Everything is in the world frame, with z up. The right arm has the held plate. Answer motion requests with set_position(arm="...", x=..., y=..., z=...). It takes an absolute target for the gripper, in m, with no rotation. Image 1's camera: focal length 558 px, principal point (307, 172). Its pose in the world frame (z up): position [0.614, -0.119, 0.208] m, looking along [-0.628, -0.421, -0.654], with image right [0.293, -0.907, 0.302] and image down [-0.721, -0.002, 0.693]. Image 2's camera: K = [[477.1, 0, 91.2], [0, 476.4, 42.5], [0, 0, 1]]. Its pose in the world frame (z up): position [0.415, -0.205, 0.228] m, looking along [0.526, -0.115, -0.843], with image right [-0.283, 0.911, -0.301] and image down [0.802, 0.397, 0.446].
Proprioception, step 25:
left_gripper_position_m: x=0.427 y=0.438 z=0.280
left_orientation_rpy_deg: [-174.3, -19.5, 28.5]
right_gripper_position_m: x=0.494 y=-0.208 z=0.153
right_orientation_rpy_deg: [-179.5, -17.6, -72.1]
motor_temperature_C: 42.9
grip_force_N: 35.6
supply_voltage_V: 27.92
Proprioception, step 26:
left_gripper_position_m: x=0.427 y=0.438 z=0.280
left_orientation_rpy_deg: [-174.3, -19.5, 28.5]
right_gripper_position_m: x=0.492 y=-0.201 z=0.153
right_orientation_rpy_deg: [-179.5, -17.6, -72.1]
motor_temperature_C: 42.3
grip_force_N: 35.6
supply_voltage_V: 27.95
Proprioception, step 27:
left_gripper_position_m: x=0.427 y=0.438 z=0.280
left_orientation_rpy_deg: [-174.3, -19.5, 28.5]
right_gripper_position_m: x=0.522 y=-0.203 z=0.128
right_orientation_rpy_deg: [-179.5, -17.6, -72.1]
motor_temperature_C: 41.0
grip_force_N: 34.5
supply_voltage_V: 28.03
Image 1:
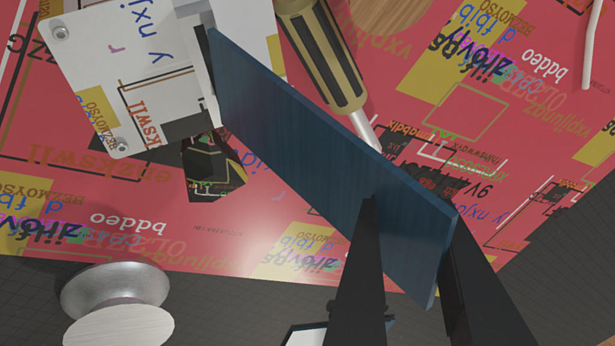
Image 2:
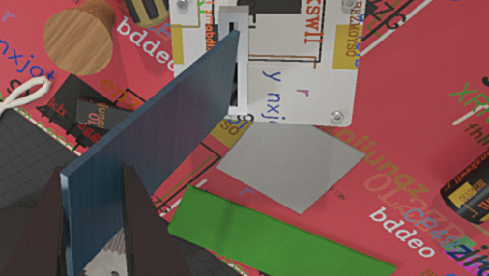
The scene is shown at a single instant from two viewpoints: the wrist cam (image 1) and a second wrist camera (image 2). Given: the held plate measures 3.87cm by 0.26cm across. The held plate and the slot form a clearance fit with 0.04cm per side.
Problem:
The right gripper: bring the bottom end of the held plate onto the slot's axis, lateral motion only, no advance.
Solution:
set_position(arm="right", x=0.521, y=-0.203, z=0.128)

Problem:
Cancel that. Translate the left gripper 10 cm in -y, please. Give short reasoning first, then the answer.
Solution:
Now at x=0.427 y=0.438 z=0.280
Move by x=0.000 y=-0.100 z=0.000
x: 0.427 + 0.000 = 0.427
y: 0.438 - 0.100 = 0.338
z: 0.280 + 0.000 = 0.280
Answer: set_position(arm="left", x=0.427, y=0.338, z=0.280)
